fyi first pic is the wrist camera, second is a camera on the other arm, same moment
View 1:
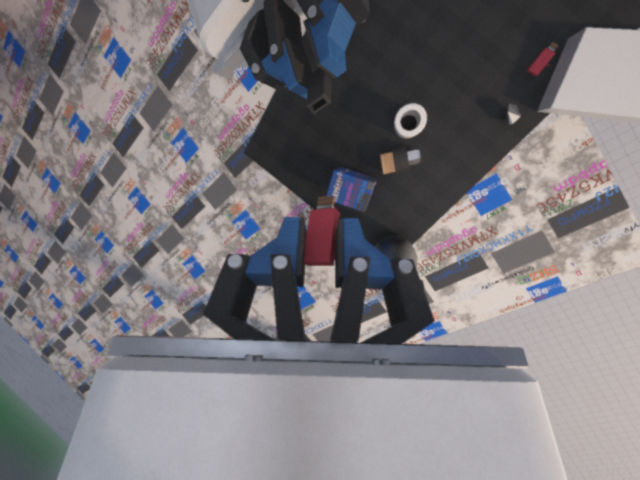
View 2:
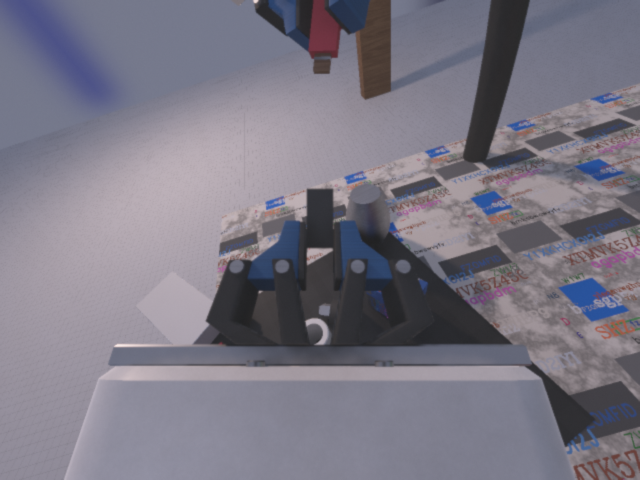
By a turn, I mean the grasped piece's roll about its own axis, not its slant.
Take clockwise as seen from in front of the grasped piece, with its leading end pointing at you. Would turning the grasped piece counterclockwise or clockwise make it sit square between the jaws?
Counterclockwise
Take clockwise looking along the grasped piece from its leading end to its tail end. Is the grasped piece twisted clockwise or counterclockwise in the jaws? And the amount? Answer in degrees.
Clockwise, 24.7°
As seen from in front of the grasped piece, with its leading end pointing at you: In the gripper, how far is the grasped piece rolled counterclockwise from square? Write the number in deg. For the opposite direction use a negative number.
-24.7
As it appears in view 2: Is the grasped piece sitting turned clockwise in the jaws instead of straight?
Yes
